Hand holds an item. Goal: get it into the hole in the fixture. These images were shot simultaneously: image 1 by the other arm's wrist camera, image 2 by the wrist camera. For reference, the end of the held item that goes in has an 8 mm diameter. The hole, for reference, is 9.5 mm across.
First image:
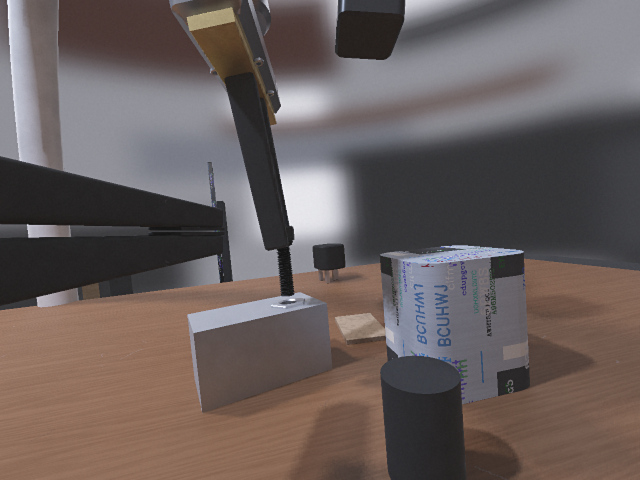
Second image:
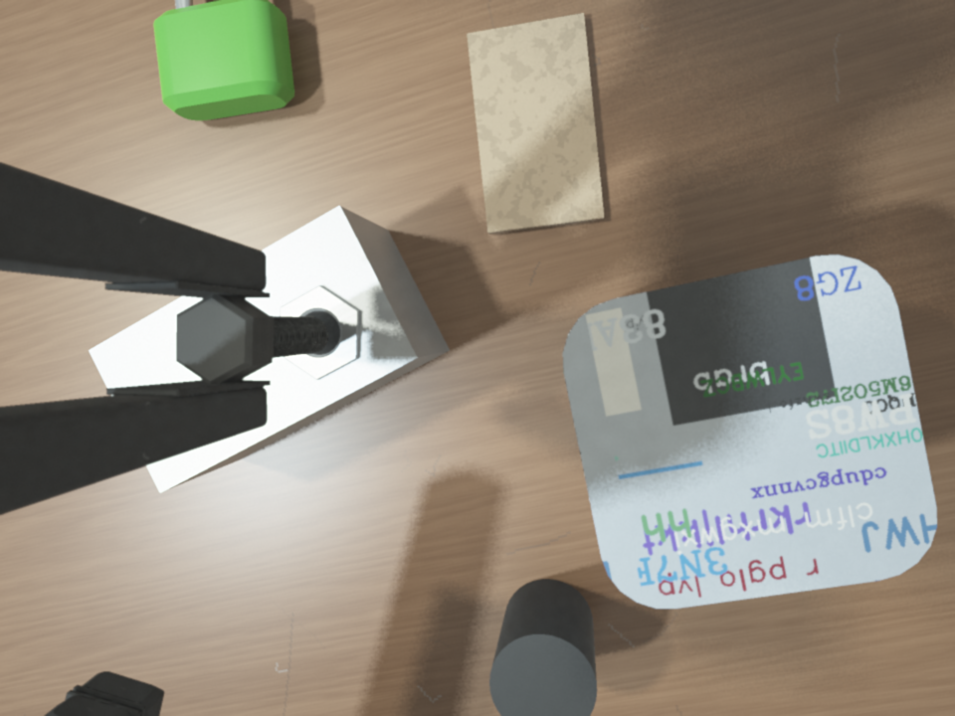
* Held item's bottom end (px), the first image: (287, 295)
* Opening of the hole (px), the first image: (288, 301)
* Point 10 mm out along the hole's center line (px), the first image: (286, 283)
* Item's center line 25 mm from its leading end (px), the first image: (283, 250)
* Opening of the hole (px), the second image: (317, 332)
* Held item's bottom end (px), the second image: (310, 335)
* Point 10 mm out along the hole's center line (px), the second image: (298, 333)
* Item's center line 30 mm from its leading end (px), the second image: (238, 338)
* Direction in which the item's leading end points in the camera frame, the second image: [0.15, -0.05, 0.99]
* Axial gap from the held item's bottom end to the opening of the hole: 3.8 mm
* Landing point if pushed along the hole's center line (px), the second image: (317, 334)
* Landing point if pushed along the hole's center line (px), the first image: (288, 301)

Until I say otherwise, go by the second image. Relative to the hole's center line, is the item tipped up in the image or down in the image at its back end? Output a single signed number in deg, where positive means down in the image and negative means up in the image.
0

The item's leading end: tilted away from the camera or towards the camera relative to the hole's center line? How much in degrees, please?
0°

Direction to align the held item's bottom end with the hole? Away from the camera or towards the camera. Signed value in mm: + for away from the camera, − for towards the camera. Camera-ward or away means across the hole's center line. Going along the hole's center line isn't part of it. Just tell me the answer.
0.0

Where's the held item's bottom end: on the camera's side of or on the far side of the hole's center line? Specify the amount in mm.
0.0 mm
